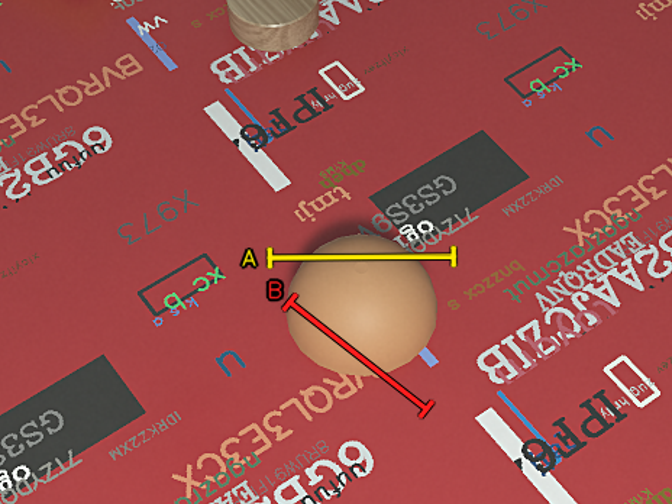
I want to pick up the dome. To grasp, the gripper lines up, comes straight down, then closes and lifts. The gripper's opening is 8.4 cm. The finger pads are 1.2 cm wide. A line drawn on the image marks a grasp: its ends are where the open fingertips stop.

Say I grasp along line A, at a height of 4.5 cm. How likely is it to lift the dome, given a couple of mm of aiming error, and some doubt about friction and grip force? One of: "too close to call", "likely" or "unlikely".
unlikely
